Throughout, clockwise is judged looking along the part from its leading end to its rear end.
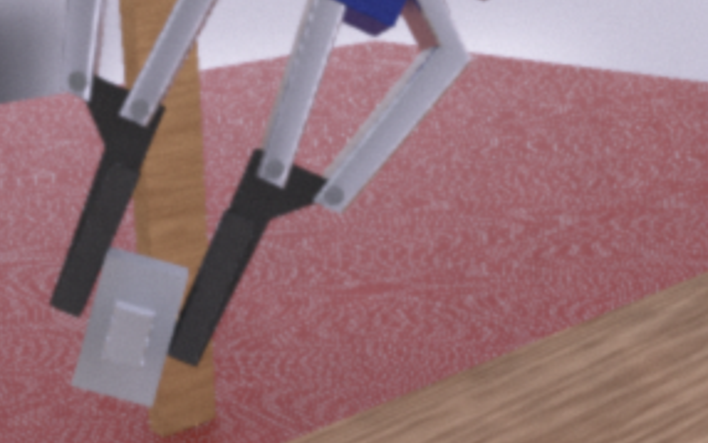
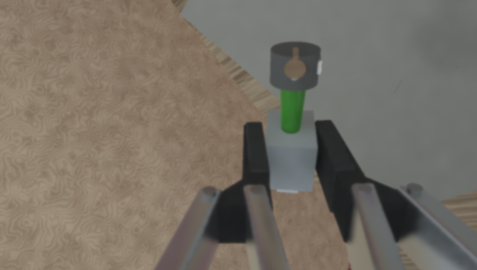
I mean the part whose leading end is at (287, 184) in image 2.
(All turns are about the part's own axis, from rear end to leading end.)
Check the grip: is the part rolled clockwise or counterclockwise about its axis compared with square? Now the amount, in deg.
counterclockwise, 8°
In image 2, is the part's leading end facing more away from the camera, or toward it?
away
